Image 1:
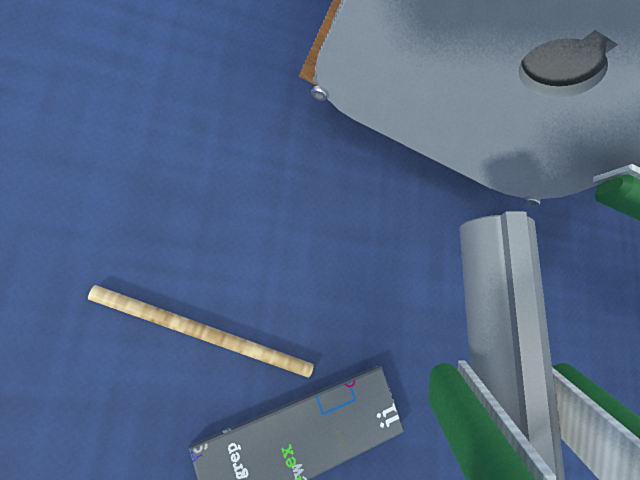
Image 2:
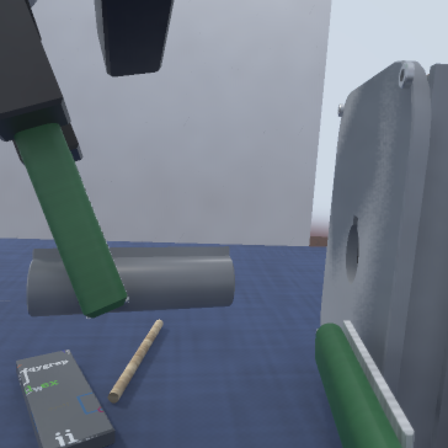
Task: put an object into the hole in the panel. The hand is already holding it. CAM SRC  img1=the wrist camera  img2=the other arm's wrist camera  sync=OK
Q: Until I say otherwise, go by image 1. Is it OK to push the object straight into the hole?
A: Not yet. Tilt the object's tail end 15° left and 12° toward the camera, pivoting on its tip. Turn it 18° clockwise, as seen from its tail end. Shift the object 7.2 mm right and 9.2 mm toward the camera. Then guide it straight in.
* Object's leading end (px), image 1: (495, 224)
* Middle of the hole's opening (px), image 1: (561, 70)
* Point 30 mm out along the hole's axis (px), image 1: (541, 181)
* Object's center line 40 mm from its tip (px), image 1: (514, 412)
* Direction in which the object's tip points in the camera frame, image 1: [0.00, -0.97, 0.23]
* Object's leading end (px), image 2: (228, 280)
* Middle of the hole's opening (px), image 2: (351, 253)
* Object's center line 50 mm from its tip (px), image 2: (53, 286)
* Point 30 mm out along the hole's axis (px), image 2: (252, 245)
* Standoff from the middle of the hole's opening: 36.6 mm
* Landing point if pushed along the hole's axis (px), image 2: (347, 290)
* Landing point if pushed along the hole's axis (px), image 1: (522, 96)
